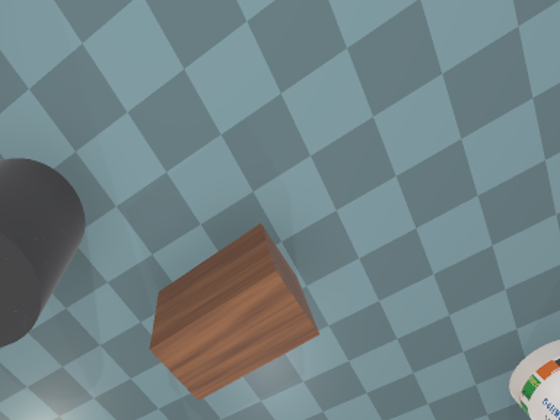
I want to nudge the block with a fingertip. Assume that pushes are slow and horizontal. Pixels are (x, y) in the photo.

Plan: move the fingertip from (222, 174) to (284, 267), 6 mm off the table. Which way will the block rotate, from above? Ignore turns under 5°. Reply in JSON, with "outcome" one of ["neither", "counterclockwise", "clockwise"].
{"outcome": "clockwise"}
